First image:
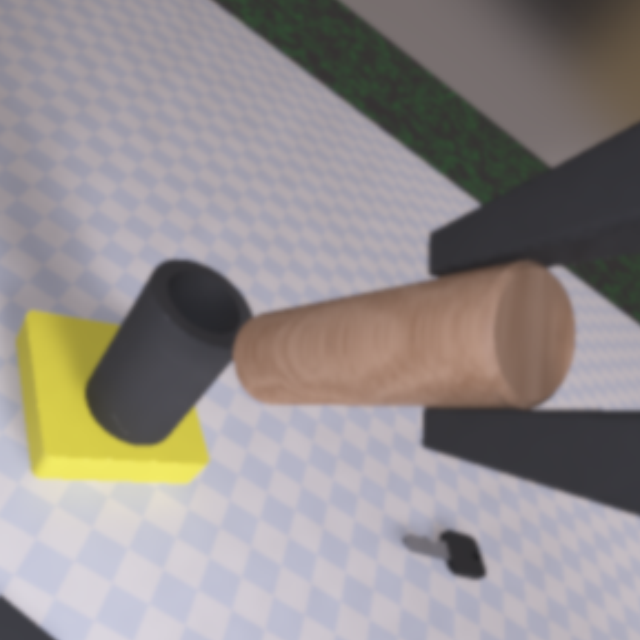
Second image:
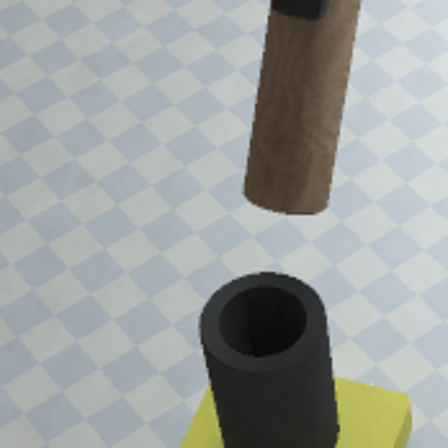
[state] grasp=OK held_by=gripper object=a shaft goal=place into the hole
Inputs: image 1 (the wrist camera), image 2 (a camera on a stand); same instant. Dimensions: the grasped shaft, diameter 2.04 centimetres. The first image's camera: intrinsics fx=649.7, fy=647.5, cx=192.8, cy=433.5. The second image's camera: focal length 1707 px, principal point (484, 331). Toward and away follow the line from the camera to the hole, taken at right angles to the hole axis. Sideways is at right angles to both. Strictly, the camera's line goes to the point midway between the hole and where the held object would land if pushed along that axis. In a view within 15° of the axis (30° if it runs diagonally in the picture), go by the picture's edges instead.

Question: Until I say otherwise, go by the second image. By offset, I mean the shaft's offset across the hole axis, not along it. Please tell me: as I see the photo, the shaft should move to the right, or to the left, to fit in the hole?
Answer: To the left

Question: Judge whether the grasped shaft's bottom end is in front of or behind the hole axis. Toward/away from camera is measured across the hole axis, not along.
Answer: behind

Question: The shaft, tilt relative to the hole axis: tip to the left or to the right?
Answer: left

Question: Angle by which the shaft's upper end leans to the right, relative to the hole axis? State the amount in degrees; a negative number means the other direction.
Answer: 16
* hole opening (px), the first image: (204, 301)

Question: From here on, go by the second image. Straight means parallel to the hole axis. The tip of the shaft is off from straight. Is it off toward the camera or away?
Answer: toward

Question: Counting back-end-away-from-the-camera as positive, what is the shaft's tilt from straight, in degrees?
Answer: 31 degrees
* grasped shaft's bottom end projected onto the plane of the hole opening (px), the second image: (289, 234)
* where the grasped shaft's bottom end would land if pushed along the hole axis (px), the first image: (242, 388)
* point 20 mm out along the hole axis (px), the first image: (246, 242)
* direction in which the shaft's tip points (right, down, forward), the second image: [-0.19, 0.93, 0.33]
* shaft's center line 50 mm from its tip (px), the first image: (461, 341)
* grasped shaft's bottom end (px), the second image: (284, 203)
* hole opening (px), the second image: (262, 320)
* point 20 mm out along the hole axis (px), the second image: (253, 266)
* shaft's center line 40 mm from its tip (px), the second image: (310, 37)
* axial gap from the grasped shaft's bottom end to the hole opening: 11.5 mm
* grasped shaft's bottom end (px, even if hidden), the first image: (269, 358)

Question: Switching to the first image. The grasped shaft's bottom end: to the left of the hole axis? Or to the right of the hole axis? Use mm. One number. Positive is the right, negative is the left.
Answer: 20.3
